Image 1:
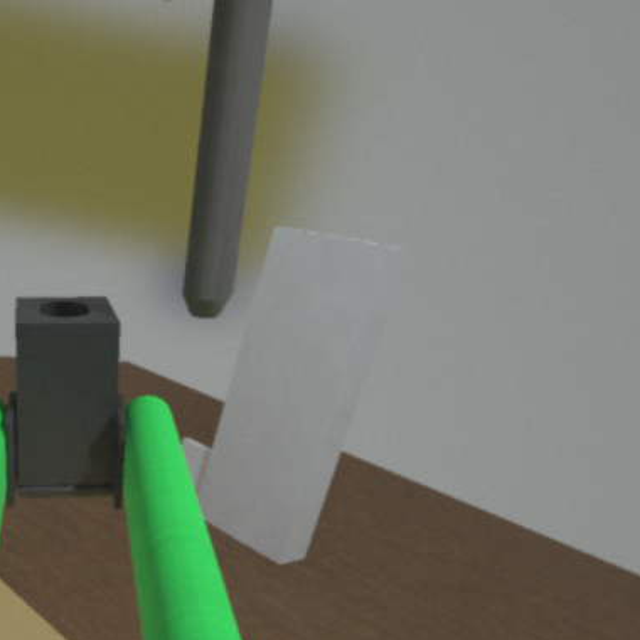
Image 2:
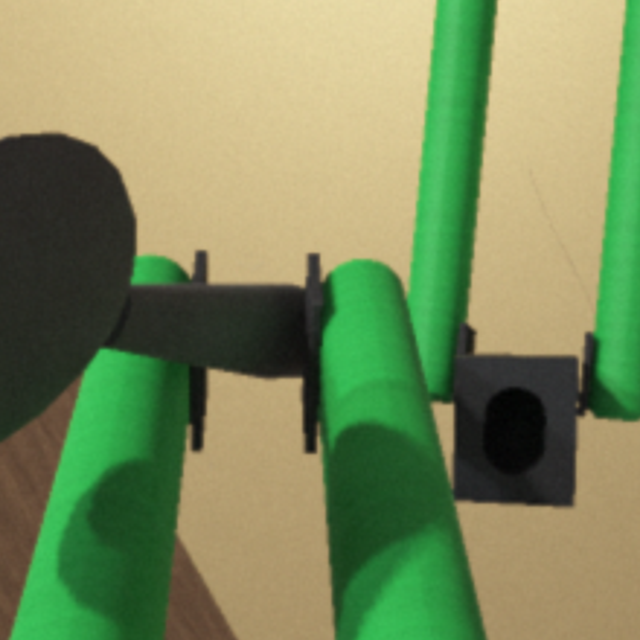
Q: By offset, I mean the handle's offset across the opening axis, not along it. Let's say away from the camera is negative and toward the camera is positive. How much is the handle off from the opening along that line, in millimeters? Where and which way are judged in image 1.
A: +11 mm
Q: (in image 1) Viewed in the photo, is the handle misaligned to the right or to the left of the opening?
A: Right
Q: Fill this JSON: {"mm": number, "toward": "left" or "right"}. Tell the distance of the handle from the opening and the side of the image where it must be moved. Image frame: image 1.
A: {"mm": 29, "toward": "left"}
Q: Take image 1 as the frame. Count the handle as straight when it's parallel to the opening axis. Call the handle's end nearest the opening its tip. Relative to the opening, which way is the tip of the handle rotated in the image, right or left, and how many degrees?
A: Left, 2 degrees
